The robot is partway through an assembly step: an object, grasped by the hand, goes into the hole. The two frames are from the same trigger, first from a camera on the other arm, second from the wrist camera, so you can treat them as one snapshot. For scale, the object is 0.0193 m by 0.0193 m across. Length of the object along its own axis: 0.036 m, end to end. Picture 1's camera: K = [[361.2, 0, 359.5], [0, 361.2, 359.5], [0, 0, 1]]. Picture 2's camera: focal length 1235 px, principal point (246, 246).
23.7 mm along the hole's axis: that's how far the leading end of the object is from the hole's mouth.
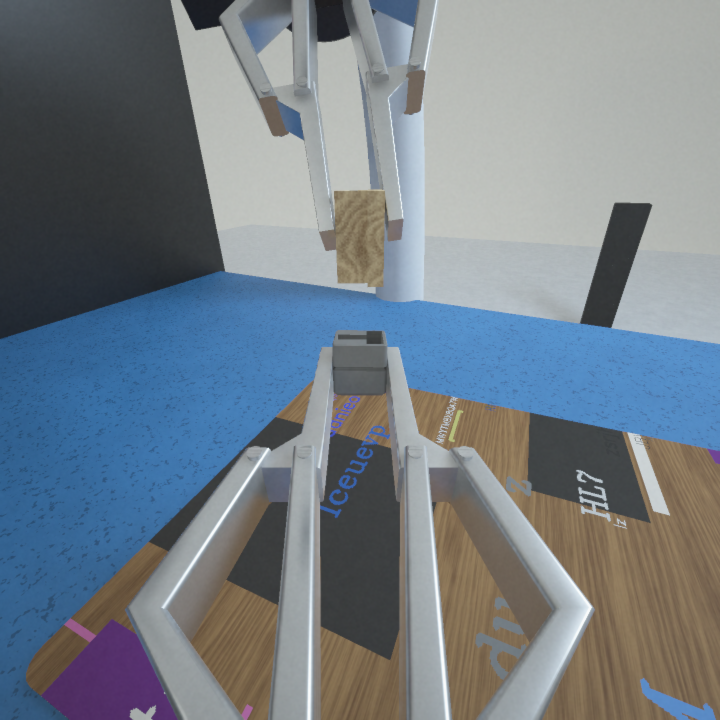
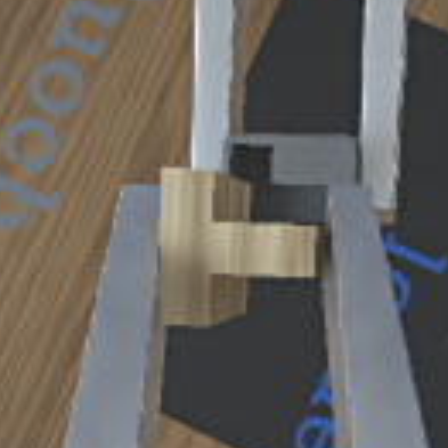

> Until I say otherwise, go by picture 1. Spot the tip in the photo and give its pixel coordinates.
(360, 281)
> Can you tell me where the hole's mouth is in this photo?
(360, 337)
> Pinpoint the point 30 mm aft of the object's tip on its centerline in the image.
(359, 206)
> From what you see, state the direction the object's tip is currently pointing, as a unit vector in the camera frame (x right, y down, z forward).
[0.01, 0.90, 0.44]
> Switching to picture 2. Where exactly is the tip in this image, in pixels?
(269, 249)
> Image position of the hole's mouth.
(287, 204)
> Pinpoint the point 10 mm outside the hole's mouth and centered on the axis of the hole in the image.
(280, 209)
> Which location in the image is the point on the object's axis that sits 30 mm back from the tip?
(242, 248)
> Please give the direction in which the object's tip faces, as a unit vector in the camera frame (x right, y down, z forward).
[0.13, 0.00, 0.99]
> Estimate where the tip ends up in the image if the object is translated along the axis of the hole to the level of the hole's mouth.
(287, 234)
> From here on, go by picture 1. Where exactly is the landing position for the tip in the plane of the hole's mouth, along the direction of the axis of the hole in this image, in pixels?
(360, 333)
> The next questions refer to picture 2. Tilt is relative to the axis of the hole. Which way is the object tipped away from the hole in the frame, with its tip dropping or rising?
dropping
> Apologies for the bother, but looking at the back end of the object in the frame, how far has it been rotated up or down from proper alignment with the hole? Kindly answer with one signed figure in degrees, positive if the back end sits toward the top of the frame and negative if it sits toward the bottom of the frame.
+6°
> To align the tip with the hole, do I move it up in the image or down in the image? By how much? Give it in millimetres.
up, 5.1 mm
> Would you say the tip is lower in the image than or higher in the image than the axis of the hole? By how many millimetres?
lower, 5.1 mm
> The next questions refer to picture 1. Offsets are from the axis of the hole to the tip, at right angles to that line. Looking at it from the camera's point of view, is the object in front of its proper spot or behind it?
behind
